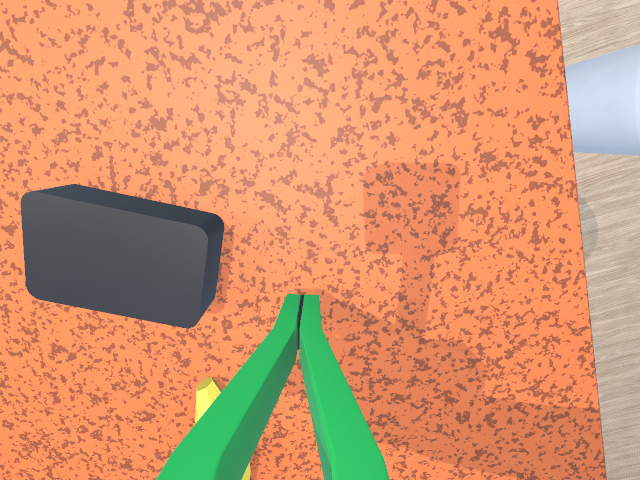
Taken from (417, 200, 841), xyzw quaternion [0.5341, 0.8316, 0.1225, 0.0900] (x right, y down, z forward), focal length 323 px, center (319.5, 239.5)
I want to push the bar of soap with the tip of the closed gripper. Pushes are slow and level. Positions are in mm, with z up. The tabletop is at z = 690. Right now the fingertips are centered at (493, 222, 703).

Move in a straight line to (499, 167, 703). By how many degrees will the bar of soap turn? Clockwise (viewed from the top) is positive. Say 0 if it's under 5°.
0

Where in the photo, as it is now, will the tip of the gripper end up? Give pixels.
(190, 274)

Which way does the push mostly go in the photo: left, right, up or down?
left

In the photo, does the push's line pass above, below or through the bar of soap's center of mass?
Through it

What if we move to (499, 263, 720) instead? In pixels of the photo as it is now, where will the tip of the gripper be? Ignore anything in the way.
(378, 373)
